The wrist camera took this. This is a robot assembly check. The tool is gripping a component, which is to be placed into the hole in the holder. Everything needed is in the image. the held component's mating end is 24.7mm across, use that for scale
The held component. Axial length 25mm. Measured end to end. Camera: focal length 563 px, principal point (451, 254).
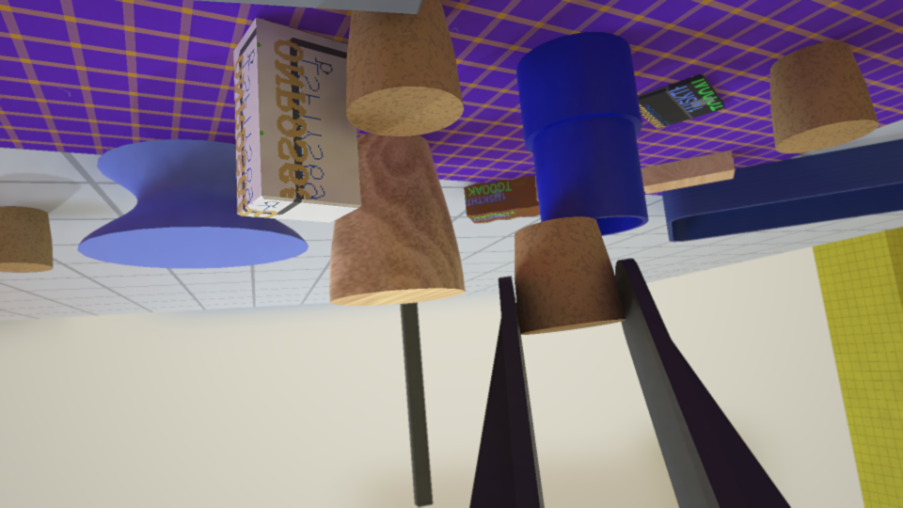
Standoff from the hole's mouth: 1 mm
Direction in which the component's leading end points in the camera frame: [-0.13, -0.97, 0.20]
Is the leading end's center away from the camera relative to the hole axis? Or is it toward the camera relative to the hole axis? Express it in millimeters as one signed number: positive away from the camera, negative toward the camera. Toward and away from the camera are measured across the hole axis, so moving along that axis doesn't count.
-12
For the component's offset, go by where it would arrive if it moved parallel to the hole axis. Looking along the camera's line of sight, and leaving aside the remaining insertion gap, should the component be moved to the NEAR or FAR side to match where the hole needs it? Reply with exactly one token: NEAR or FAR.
FAR
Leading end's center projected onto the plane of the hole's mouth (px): (554, 224)
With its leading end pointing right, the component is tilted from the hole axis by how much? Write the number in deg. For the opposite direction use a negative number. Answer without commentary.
-2.6
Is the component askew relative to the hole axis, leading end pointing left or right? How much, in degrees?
Left, 2.6 degrees
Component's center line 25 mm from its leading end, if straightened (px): (567, 326)
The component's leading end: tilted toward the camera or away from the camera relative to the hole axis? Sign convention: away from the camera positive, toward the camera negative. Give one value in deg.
+1.4
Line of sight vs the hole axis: 79.3 degrees
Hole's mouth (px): (594, 228)
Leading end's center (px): (555, 228)
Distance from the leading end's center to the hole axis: 16 mm
